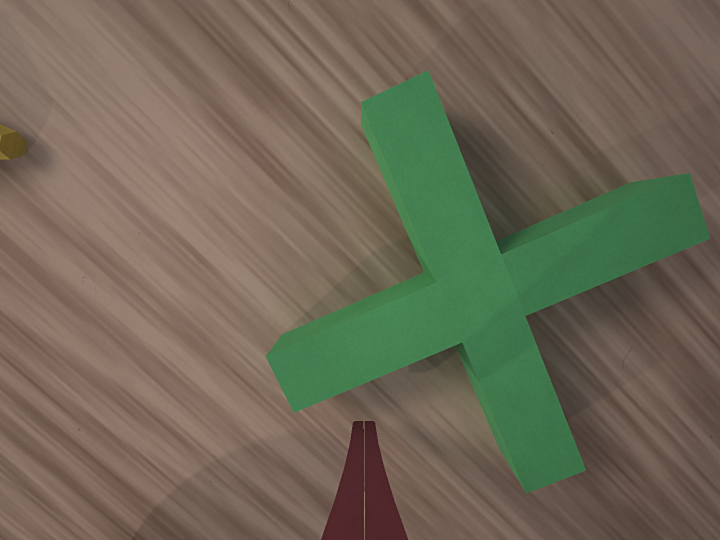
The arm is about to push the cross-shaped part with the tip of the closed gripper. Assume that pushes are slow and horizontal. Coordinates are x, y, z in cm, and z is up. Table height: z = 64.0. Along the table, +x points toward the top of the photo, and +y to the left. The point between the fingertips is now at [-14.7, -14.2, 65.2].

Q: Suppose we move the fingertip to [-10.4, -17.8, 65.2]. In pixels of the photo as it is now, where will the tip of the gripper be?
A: [470, 305]

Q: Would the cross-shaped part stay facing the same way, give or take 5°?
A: Yes.
